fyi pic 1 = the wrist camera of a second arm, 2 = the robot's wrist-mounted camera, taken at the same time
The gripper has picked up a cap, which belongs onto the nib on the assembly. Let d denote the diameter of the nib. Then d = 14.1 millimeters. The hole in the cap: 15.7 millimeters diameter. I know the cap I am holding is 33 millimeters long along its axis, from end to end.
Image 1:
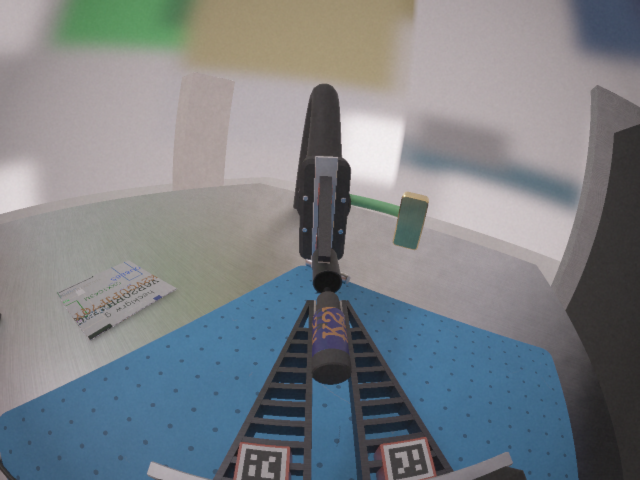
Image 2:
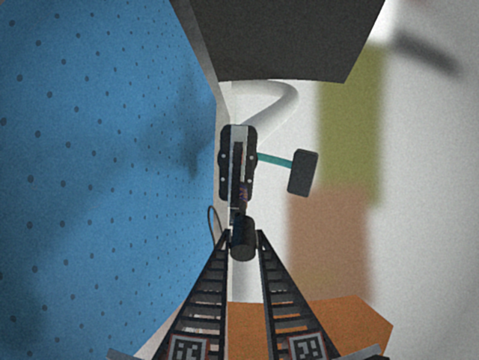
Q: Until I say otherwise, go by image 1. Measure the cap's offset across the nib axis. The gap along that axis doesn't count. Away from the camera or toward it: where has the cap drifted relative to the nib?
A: Toward it
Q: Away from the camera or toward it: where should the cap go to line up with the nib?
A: Away from it
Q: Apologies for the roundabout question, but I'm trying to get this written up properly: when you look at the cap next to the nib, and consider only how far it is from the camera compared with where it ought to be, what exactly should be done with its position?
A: Move it farther from the camera
